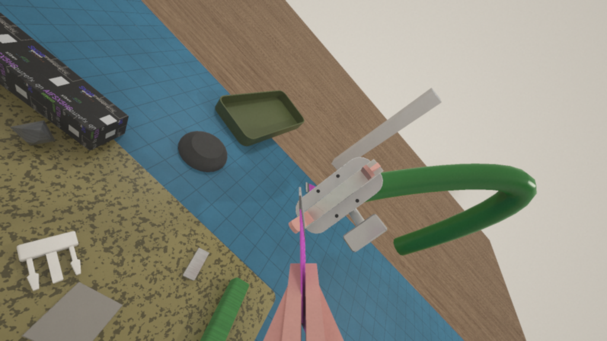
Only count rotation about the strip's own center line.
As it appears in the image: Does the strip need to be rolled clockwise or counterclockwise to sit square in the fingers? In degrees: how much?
Clockwise, 3°
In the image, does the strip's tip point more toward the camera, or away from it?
Away
